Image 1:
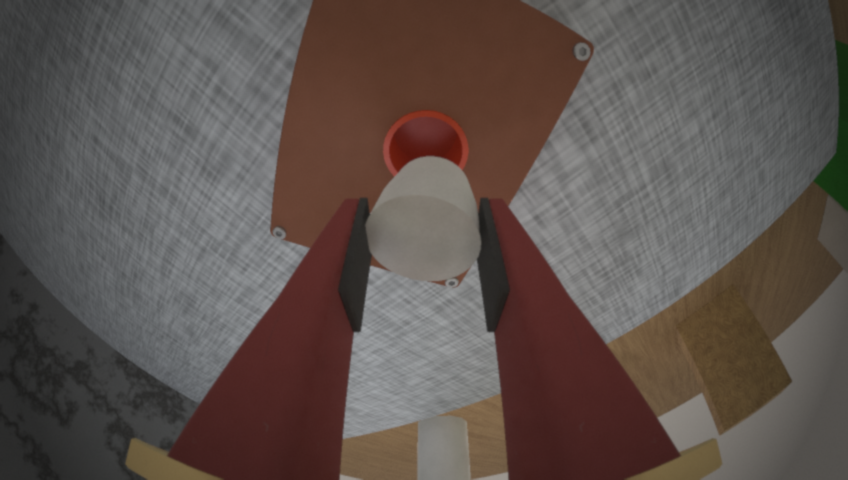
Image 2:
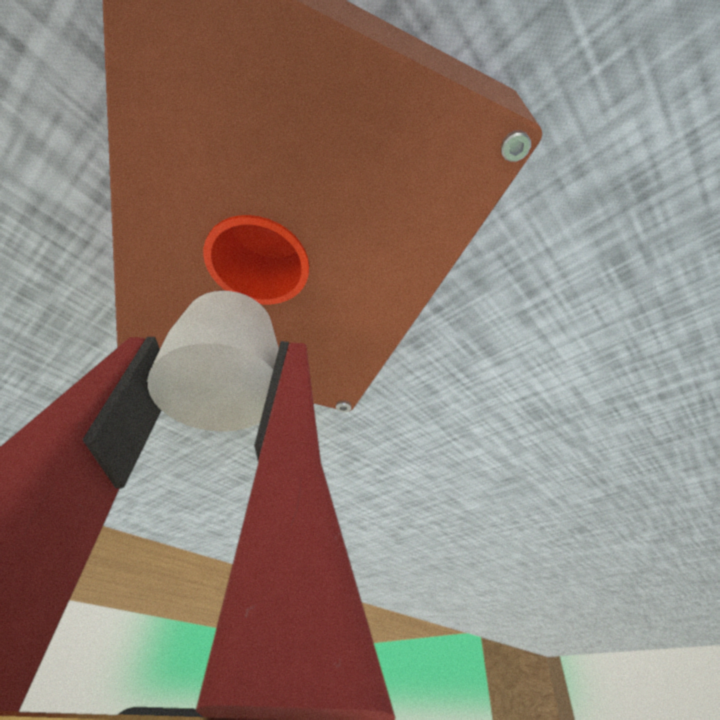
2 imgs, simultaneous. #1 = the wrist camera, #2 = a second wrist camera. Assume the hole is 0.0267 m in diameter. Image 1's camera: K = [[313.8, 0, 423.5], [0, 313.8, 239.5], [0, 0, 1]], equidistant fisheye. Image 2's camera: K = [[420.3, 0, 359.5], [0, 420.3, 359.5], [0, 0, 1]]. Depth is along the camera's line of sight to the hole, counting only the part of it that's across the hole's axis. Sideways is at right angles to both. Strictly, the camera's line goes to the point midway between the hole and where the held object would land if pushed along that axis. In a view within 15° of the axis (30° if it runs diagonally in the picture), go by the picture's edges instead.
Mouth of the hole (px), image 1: (425, 151)
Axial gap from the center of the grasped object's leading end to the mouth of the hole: 27.0 mm
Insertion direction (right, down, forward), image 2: [0.02, -0.75, 0.66]
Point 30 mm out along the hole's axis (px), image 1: (426, 191)

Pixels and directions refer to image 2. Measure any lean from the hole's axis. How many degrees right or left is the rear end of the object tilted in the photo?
4.8° right.

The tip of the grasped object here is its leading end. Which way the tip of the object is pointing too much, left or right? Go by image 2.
It points too much to the left.
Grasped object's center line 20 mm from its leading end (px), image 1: (423, 235)
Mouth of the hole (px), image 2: (256, 264)
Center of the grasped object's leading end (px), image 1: (432, 188)
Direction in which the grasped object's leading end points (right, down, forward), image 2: [-0.11, -0.68, 0.73]
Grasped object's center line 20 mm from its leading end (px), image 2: (218, 382)
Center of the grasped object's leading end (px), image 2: (229, 326)
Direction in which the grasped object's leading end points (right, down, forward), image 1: [0.13, -0.68, 0.72]
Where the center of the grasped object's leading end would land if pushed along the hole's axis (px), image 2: (250, 262)

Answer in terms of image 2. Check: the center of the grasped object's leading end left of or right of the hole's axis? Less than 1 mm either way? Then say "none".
Left

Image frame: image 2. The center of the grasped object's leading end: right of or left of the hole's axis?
Left
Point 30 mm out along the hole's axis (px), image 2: (234, 336)

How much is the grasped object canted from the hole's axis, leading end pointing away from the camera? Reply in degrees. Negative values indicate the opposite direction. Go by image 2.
8.1
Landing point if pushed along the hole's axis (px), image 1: (430, 153)

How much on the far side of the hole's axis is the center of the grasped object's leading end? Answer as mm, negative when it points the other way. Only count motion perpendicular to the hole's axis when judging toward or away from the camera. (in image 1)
0.8

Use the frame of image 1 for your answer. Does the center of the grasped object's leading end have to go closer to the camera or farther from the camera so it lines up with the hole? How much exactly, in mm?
Closer, 0.8 mm
